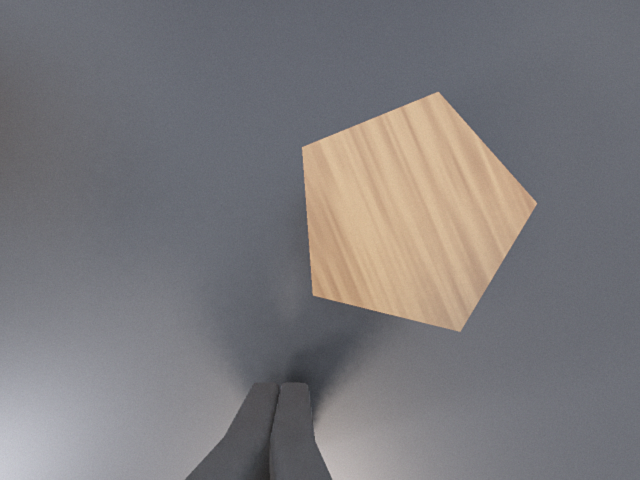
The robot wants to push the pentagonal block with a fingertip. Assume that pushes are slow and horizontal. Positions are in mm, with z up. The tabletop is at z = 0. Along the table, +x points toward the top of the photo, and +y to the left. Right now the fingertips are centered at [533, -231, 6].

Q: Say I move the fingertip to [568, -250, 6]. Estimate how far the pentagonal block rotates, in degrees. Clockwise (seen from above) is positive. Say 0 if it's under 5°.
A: 0
